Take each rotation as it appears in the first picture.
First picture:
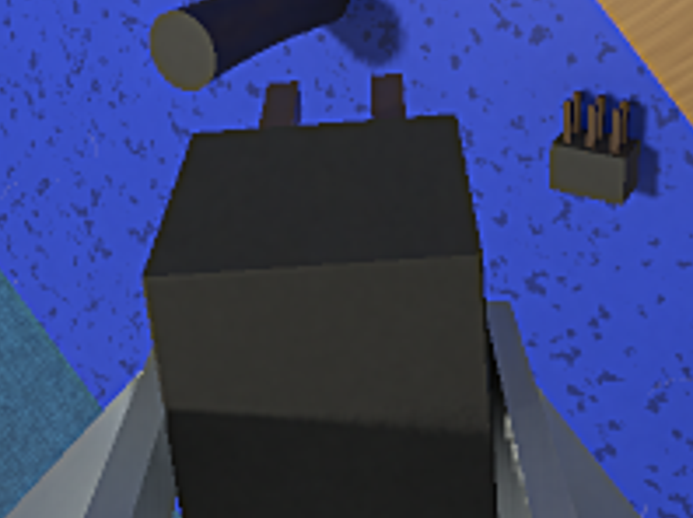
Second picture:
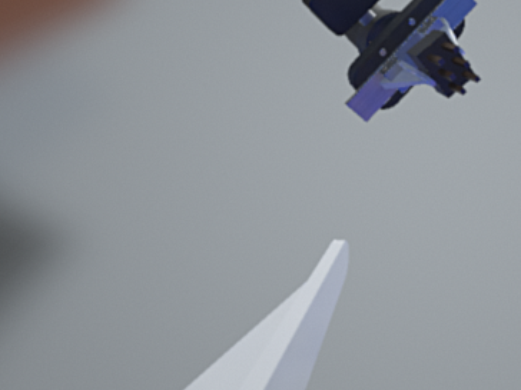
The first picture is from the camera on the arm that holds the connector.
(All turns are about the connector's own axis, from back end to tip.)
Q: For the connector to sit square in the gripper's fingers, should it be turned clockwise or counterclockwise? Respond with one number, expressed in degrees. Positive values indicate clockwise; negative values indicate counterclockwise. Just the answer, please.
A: 7
